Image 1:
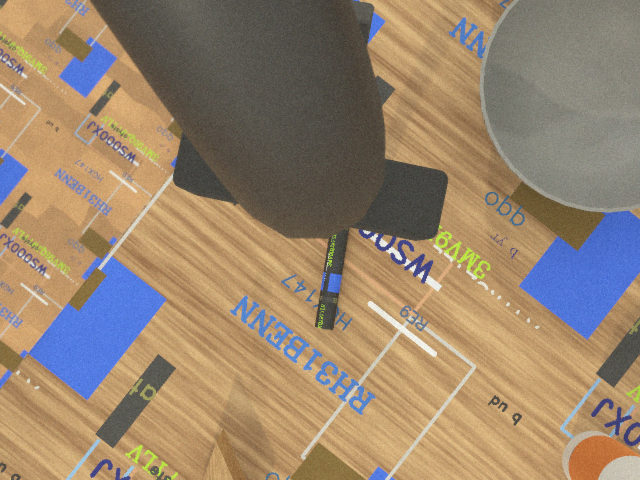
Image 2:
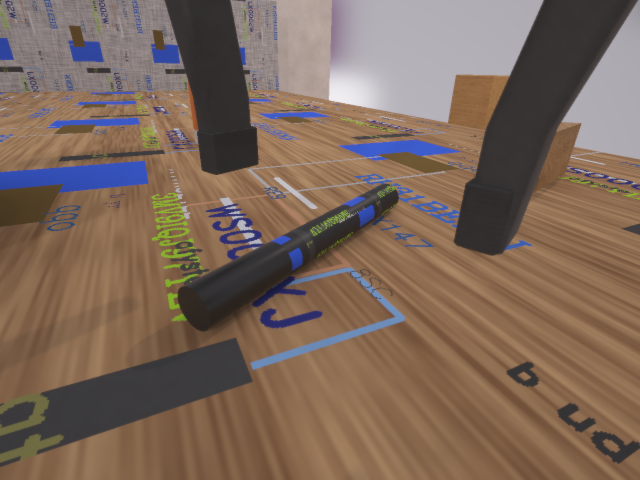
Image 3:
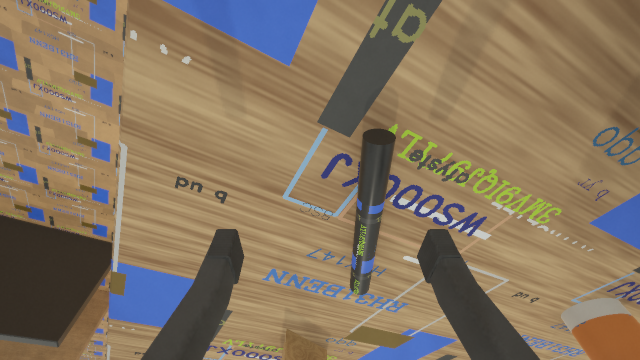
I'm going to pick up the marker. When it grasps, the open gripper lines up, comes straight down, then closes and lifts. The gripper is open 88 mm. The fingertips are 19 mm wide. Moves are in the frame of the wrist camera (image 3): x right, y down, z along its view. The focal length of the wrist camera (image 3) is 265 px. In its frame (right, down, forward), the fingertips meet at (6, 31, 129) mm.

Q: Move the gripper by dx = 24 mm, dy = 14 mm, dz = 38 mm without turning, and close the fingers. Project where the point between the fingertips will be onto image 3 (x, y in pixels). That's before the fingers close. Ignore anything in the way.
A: (367, 251)

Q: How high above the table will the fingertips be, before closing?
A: 21 mm

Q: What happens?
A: The fingers miss it, and close on air.

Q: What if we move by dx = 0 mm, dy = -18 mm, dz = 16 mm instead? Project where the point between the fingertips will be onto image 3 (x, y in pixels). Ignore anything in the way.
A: (331, 203)

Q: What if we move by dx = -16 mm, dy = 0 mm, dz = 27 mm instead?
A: (303, 232)

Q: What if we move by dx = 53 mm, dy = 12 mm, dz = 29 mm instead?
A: (419, 251)

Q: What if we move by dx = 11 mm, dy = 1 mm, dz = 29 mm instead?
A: (348, 233)

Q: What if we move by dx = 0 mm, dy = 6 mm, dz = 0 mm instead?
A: (332, 255)
